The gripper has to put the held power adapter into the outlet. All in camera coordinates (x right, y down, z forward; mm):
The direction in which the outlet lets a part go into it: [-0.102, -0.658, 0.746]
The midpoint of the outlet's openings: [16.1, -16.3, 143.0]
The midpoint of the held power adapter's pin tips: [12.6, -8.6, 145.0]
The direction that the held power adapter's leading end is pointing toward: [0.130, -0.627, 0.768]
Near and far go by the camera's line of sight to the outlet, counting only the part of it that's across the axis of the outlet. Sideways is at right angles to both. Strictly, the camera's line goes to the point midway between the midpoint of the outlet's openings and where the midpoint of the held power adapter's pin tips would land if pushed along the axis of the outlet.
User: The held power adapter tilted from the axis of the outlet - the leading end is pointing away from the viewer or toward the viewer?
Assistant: Away

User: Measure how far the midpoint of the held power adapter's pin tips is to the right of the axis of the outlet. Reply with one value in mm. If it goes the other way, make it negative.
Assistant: -5.7

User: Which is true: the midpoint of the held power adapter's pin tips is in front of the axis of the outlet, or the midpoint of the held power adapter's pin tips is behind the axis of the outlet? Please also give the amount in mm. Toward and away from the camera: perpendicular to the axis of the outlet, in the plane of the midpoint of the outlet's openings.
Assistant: 5.7 mm behind

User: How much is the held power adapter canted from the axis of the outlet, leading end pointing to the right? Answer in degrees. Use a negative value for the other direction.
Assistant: 12.1
